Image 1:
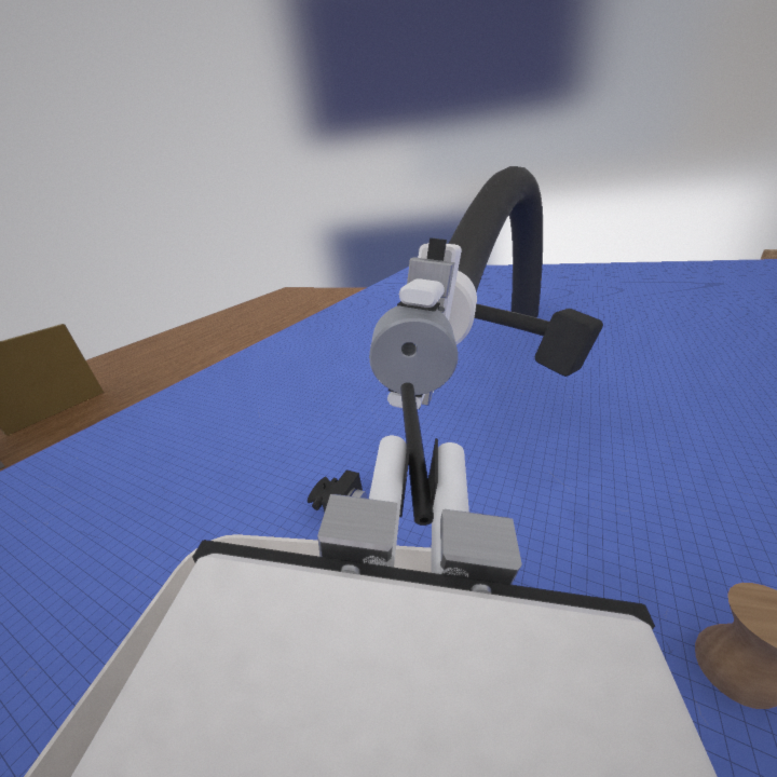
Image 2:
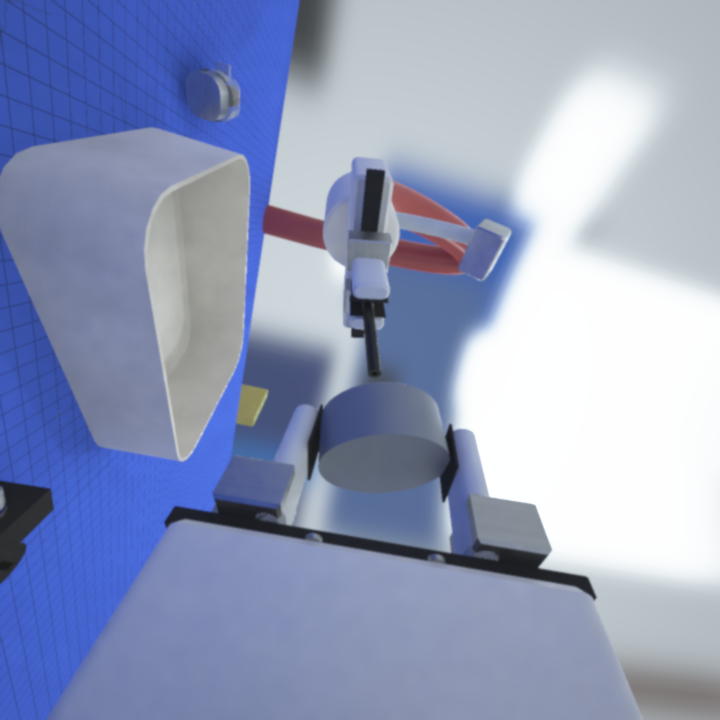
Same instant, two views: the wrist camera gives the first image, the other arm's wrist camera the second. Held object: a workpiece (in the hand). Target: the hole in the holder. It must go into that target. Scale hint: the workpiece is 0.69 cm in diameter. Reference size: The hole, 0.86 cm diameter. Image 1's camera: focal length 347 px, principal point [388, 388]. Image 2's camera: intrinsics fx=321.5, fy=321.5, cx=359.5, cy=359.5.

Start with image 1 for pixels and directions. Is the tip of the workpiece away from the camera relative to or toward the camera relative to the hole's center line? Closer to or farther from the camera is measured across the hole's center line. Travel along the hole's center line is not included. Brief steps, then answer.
Image 1: tip at [407, 387], hole at [408, 349]
Image 2: tip at [374, 373], hole at [393, 420]
Let g be the gap along the axis, d the offset away from image 1's camera, and s the offset to the right in image 1
s ≈ -0.8 mm
In image 1 it looks 19.2 mm out along the axis: 0.48 g + 0.88 d = 19.2
In image 2 it looks 24.3 mm out along the axis: 0.85 g + 0.17 d + 0.5 s = 24.3
Solving: g = 27.7 mm, d = 6.7 mm
Final answer: Away
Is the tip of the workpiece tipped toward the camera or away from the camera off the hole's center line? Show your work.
Tip at [407, 387]
50 mm back along its center line: [417, 464]
If it were straight, that would be at [406, 461]
The difference has a component of 3.4 px away from the camera
At about 1.79 px/mm, that's 3.4 / 1.79 = 1.9 mm
Its back end leans asin(1.9 / 50) = 2° that way, so its tip points toward the camera
Final answer: Toward
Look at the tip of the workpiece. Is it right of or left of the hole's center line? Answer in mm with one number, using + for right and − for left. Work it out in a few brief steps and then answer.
Tip at [407, 387], hole at [408, 349]
Gap along the axis ≈ 27.9 mm
Pushed straight in, it lands at [407, 360]
Its miss has a component of 1.5 px left
Scale that way ≈ 1.77 px/mm
Offset = 1.5 / 1.77 = 0.8 mm
Final answer: -0.8
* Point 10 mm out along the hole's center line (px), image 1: [408, 358]
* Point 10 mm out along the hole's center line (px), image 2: [391, 402]
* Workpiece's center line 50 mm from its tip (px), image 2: [367, 306]
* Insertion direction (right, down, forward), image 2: [0.03, 0.73, -0.68]
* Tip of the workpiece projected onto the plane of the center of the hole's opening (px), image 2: [378, 420]
